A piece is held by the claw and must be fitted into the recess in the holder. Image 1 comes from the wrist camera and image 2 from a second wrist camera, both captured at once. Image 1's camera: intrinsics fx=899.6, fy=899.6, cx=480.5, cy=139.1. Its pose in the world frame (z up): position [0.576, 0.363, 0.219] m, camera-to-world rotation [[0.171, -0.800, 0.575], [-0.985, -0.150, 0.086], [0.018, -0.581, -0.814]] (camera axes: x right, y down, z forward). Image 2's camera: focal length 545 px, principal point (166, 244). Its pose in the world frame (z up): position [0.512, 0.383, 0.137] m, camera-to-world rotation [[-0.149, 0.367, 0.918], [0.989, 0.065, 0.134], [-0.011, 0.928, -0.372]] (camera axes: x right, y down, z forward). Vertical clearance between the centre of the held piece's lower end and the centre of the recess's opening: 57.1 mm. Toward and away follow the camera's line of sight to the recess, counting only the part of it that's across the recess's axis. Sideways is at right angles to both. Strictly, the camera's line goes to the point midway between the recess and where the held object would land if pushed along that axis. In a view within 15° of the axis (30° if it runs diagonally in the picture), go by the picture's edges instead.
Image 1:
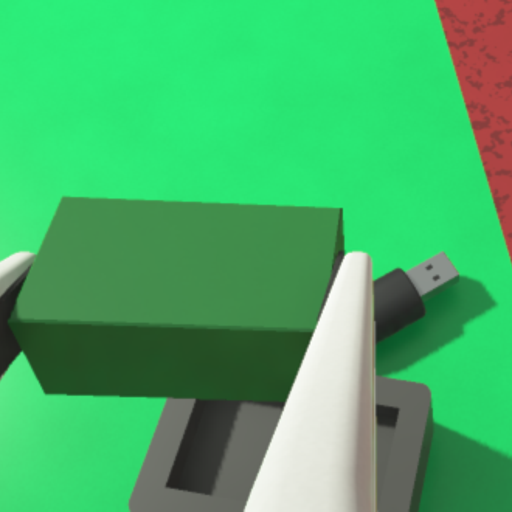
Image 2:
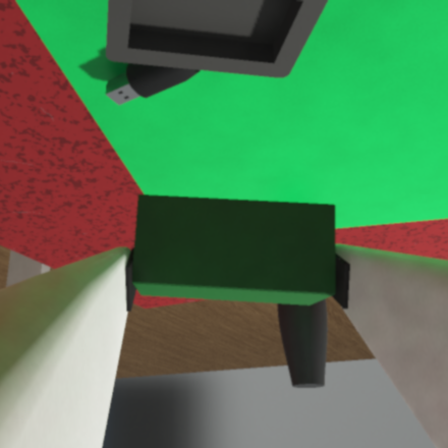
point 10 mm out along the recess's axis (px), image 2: (211, 54)
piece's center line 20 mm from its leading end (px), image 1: (186, 259)

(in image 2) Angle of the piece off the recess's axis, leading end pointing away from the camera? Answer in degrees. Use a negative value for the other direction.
-10

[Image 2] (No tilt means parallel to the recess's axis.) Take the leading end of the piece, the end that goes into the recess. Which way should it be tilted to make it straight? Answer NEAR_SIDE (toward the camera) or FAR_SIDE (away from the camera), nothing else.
FAR_SIDE

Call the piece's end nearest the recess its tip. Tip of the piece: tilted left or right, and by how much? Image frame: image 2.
Right by 4°
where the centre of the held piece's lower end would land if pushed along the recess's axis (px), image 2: (224, 27)
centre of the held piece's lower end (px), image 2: (231, 212)
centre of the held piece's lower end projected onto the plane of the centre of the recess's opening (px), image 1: (267, 443)
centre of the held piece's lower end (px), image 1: (205, 335)

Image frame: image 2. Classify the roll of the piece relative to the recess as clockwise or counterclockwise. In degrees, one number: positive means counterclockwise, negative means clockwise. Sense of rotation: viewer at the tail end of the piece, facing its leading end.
9

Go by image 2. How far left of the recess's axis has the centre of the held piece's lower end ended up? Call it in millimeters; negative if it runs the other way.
-3.9

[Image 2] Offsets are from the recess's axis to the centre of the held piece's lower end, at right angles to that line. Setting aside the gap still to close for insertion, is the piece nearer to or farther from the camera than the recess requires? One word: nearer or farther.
farther

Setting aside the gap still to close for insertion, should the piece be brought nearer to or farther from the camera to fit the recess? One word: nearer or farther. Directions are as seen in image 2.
nearer
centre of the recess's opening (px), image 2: (210, 25)
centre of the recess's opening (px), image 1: (285, 446)
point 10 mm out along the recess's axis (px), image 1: (277, 431)
